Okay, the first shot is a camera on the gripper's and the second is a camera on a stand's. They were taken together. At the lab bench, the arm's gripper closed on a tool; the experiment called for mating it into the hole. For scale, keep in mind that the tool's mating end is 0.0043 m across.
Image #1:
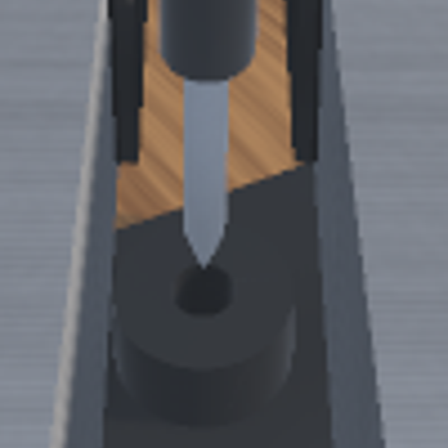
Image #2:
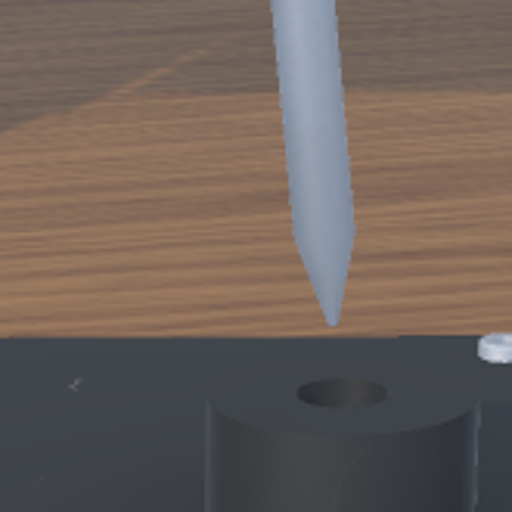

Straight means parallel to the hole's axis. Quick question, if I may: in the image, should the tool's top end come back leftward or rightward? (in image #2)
It should come back 6.4° rightward.
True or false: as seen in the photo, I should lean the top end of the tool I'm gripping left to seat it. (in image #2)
False
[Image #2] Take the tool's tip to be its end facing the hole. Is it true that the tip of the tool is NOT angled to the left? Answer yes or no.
yes
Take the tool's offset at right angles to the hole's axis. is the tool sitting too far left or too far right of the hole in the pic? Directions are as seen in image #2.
too far left
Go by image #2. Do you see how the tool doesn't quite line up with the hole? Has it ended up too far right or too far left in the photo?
It's ended up too far left.
